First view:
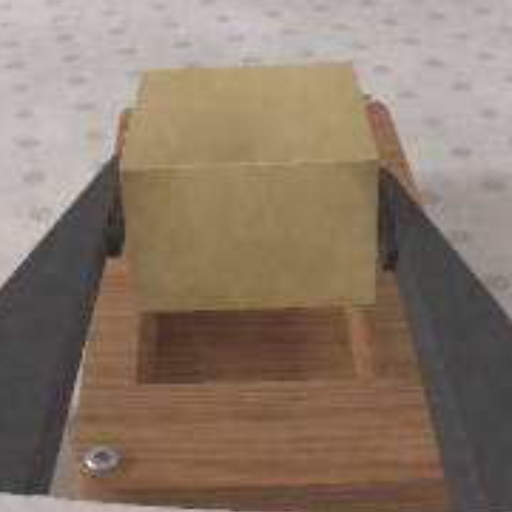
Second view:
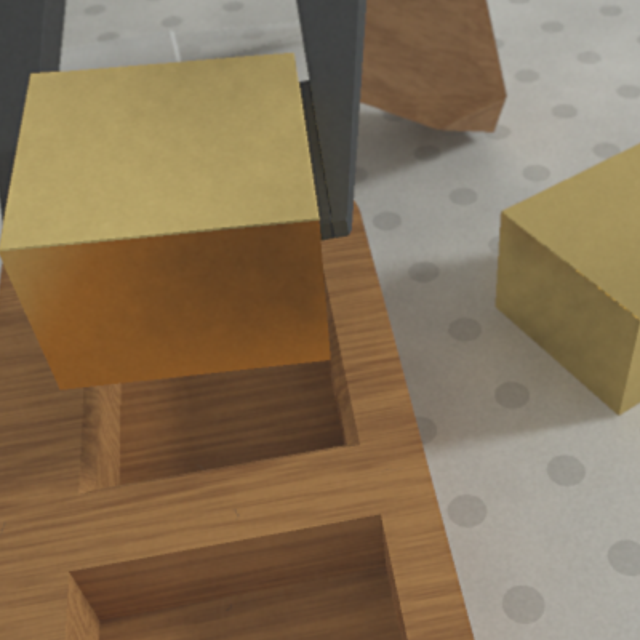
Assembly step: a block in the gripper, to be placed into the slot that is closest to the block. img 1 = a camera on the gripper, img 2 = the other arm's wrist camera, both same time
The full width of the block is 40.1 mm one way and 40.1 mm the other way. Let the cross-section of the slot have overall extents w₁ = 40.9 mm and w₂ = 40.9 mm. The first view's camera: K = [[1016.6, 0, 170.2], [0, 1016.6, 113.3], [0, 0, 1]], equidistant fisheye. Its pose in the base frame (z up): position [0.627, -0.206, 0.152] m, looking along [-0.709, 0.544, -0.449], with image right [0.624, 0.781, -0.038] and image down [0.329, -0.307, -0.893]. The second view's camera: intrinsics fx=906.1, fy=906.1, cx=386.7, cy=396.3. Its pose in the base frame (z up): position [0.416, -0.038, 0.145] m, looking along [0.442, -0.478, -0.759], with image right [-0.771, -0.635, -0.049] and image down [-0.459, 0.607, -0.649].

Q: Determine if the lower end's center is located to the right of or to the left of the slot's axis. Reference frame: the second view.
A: right
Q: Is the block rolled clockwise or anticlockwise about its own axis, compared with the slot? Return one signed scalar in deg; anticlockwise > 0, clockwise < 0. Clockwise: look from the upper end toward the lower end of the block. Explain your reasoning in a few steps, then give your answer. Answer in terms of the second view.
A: Across its lower end, its midline runs from (70, 295) to (318, 270)
Matched to the slot, that would run from (70, 299) to (317, 266)
So it's rolled about 2° clockwise
So: -2
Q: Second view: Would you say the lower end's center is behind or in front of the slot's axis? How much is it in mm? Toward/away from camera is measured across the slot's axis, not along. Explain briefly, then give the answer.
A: The second view: lower end at (195, 282), slot at (213, 367)
The first view: lower end at (254, 246), slot at (256, 305)
Let g be the gap along the axis, d the offset away from the second view's camera, and s the offset to the right in the second view
s ≈ 1.1 mm
In the second view it looks 14.1 mm out along the axis: 0.7 g + 0.72 d = 14.1
In the first view it looks 10.9 mm out along the axis: 0.79 g - 0.6 d - 0.12 s = 10.9
Solving: g = 16.6 mm, d = 3.5 mm
So: 3.5 mm behind
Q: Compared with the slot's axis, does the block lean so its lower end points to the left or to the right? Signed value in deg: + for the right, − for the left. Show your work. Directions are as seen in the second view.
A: Lower end at (195, 282)
20 mm back along its center line: (172, 183)
If it were straight, that would be at (167, 181)
The difference has a component of 4.5 px to the right
At about 6.93 px/mm, that's 4.5 / 6.93 = 0.6 mm
Its upper end leans asin(0.6 / 20) = 2° that way, so its lower end points to the left
So: -2
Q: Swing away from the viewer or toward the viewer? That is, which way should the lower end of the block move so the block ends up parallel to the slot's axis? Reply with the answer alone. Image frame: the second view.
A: toward
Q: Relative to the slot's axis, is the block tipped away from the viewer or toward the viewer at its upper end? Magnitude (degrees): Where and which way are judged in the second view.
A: 2 degrees toward
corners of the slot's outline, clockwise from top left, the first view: (155, 249), (347, 244), (373, 370), (146, 376)
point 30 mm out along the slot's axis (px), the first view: (256, 173)
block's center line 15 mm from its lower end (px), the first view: (251, 174)
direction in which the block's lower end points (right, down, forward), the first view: [0.08, 0.91, 0.41]
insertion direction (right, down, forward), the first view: [0.04, 0.89, 0.45]
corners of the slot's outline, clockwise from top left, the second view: (98, 307), (313, 272), (346, 437), (91, 482)
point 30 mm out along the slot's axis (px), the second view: (173, 232)
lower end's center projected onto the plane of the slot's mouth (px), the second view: (215, 352)
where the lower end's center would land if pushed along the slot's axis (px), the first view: (253, 317)
